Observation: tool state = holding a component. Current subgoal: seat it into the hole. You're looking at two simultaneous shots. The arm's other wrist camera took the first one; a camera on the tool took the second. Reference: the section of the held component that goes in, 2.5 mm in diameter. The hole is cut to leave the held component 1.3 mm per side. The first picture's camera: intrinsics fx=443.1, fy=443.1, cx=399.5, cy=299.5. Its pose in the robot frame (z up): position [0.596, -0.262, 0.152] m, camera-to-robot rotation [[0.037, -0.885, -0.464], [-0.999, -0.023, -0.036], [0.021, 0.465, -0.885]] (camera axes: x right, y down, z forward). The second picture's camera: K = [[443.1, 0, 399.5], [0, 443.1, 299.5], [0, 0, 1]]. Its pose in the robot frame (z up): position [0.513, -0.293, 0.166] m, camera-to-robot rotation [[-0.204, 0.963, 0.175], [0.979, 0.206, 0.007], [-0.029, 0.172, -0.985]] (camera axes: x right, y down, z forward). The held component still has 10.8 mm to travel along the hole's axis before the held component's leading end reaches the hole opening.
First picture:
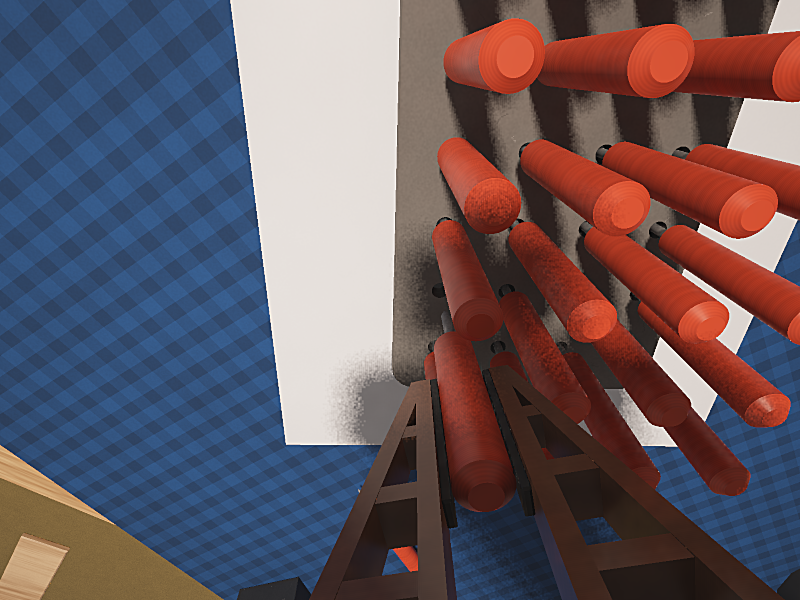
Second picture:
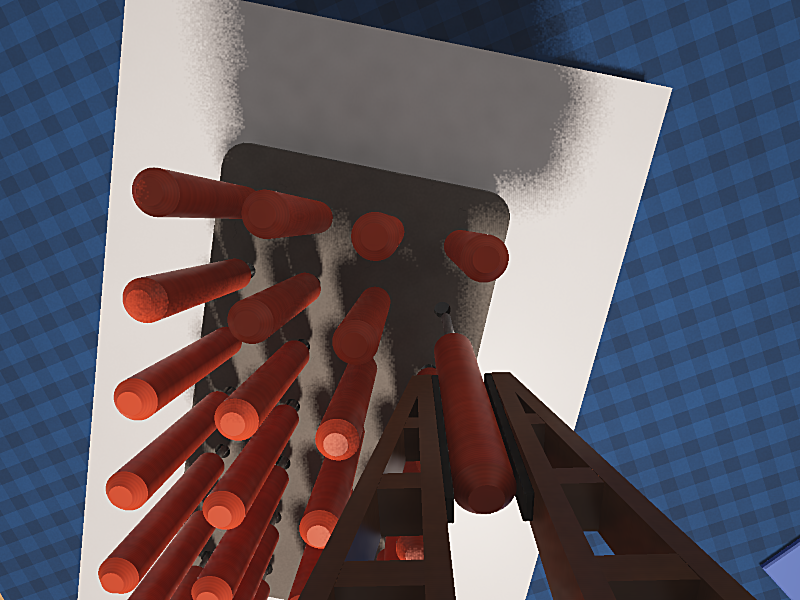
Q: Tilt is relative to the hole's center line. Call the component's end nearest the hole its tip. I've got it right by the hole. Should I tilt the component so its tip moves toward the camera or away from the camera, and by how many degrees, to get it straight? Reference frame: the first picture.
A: Tip toward the camera, 9°
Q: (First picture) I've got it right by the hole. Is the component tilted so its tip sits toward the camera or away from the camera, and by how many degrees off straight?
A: Tip away from the camera, 9°
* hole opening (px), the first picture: (440, 290)
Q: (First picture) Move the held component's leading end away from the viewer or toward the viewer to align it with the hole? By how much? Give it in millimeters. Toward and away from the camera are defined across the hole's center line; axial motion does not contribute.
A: 1.3 mm toward
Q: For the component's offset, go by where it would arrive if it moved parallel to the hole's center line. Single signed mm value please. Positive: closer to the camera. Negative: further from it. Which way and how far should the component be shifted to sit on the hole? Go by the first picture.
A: 1.3
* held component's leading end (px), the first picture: (444, 311)
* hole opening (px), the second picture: (442, 309)
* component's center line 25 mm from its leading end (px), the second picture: (453, 351)
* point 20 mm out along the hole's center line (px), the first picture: (447, 324)
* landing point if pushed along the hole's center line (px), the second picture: (442, 305)
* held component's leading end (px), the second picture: (444, 312)
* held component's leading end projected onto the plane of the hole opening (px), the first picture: (440, 294)
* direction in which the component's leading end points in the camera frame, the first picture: [0.02, -0.32, 0.95]
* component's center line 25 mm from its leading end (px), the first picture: (453, 349)
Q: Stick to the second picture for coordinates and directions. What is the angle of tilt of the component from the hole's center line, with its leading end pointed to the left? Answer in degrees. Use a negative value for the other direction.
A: 1
